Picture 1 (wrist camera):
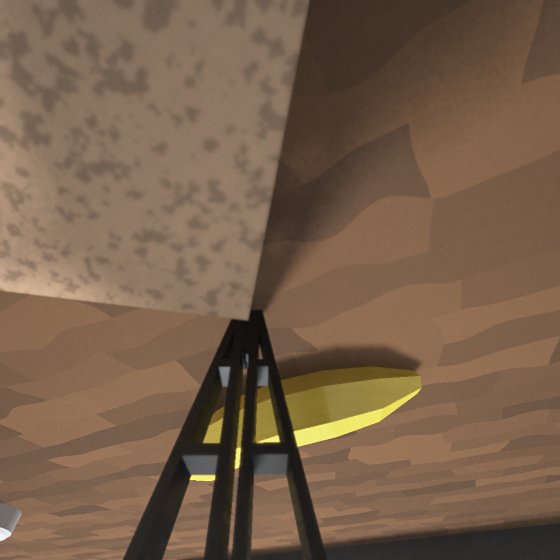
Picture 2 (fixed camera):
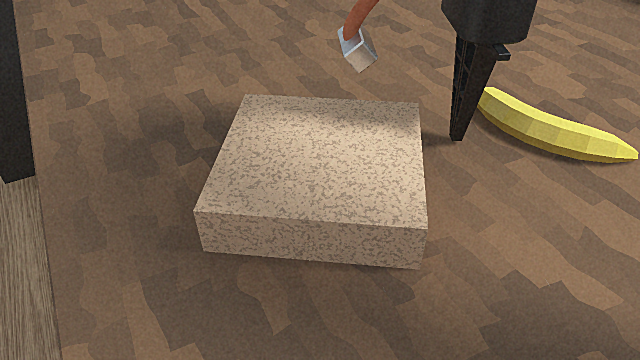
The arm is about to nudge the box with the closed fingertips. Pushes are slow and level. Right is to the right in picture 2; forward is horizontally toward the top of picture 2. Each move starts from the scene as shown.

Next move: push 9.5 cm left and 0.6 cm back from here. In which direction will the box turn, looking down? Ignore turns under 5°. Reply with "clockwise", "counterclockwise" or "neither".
counterclockwise

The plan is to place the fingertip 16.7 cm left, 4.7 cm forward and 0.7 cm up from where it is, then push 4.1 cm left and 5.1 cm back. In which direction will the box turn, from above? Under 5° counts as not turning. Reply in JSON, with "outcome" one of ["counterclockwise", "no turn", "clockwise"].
{"outcome": "counterclockwise"}

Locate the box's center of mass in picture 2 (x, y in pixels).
(321, 170)
